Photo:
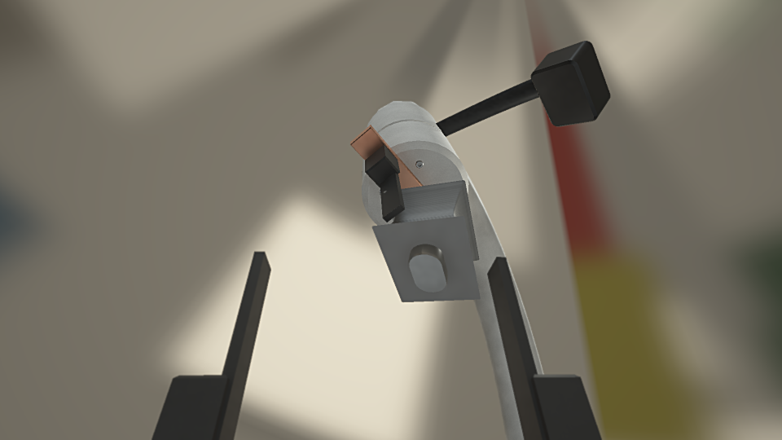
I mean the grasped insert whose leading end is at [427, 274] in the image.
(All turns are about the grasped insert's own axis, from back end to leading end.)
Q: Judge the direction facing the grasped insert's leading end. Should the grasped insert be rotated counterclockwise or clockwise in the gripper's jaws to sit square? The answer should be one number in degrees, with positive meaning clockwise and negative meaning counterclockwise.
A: -23
